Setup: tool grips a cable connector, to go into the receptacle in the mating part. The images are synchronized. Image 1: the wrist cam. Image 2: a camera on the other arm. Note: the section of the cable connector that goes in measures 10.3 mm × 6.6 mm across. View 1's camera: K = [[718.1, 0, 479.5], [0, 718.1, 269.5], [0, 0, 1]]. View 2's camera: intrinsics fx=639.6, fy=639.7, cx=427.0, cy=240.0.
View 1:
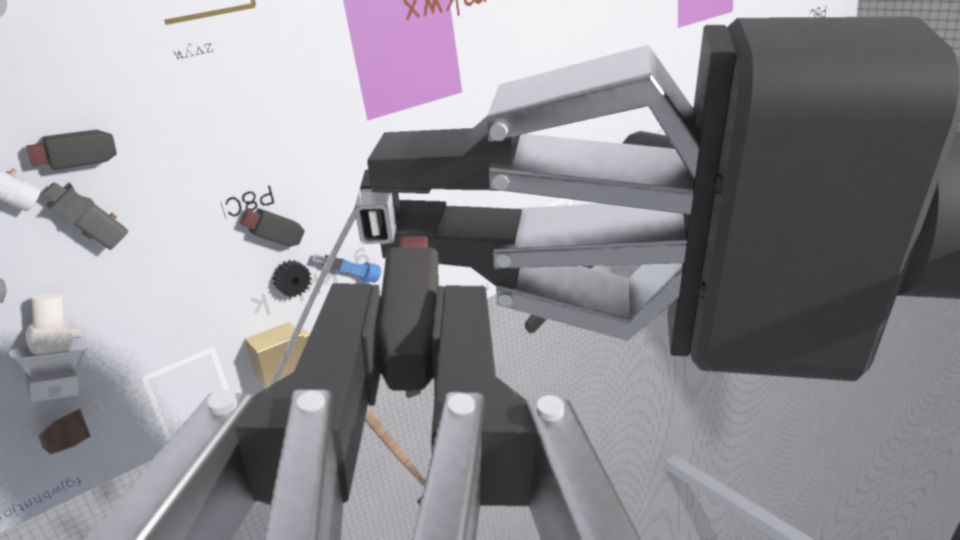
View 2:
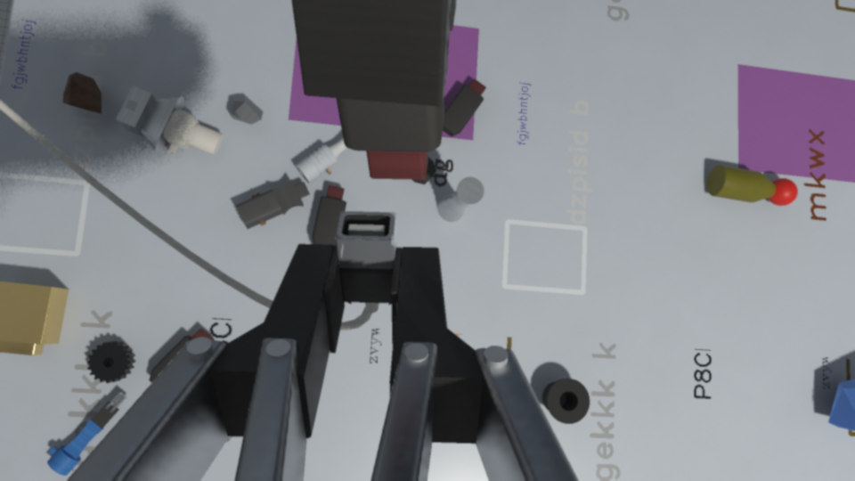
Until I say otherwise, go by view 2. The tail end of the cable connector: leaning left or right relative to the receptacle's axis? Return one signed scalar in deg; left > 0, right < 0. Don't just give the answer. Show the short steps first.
Tip at [399, 168]
10 mm back along its center line: [394, 123]
If it were straight, that would be at [398, 123]
The difference has a component of 3.7 px left
At about 5.75 px/mm, that's 3.7 / 5.75 = 0.6 mm
Its tail end leans asin(0.6 / 10) = 3° that way, so its tip points right
=> 3
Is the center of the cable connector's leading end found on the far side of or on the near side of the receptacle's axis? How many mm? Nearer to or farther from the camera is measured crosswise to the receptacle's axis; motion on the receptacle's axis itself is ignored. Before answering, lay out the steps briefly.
View 2: tip at [399, 168], receptacle at [366, 225]
View 1: tip at [414, 252], receptacle at [373, 224]
Let g be the gap along the axis, d the offset away from view 2's camera, and s the offset to the right in view 2
s ≈ 7.4 mm
In view 2 it looks 10.0 mm out along the axis: 0.74 g + 0.68 d - 0.02 s = 10.0
In view 1 it looks 11.4 mm across the axis (right is positive): -0.91 d - 0.42 s = 11.4
Solving: g = 28.4 mm, d = -15.9 mm
=> Near side, 15.9 mm
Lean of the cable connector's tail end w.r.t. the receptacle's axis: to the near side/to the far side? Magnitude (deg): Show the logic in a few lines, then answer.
If it were straight, the cable connector would be seen about 52° from end-on
It's seen about 51° from end-on
Its tail end leans 52 - 51 = 1° to the near side, so its tip points to the far side
=> Near side, 1 deg
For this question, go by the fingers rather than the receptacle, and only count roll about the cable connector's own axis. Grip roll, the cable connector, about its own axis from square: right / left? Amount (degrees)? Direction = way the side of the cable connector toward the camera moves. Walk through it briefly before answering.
Across its tip, its midline runs from [372, 168] to [426, 169]
Square in the fingers, that would run from [372, 168] to [426, 169]
So it's rolled about 0°
=> 0 deg
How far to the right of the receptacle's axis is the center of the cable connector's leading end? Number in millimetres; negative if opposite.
7.4
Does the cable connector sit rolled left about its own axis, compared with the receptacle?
Yes
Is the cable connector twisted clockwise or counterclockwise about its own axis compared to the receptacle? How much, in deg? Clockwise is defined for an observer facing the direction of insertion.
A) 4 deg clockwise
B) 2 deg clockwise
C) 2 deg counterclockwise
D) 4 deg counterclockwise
A
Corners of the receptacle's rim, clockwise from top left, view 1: [358, 209], [383, 208], [388, 240], [364, 241]
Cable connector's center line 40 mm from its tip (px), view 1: [406, 370]
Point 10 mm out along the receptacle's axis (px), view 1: [369, 244]
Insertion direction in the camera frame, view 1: [0.00, -0.58, 0.81]
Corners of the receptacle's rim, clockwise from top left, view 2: [344, 214], [390, 215], [388, 236], [341, 235]
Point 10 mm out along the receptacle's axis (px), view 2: [363, 192]
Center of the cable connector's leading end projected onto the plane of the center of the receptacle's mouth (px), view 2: [401, 273]
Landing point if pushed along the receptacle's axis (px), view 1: [422, 195]
